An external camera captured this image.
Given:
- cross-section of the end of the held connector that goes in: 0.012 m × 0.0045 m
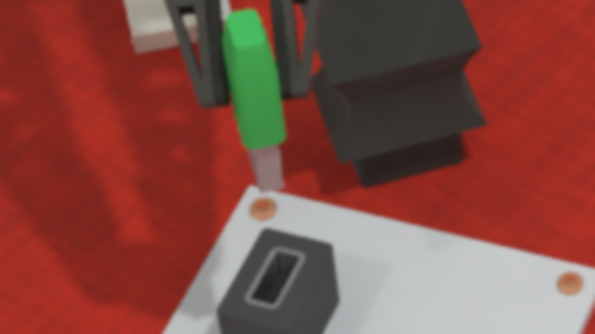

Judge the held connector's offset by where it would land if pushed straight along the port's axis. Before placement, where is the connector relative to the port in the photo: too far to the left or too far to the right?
It's too far to the right.
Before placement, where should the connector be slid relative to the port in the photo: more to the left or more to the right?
It should be slid more to the left.
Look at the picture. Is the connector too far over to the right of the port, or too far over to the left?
right
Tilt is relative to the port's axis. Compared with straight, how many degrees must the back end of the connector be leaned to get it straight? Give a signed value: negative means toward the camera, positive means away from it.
-3°
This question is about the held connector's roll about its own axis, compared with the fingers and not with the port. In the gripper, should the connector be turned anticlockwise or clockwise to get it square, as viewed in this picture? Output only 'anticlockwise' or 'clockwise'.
clockwise
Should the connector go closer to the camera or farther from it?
Closer
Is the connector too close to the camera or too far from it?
Too far
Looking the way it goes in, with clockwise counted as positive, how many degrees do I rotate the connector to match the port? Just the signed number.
+35
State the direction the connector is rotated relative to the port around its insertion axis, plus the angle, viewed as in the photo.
counterclockwise, 35°
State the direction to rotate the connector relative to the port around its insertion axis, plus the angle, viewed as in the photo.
clockwise, 35°
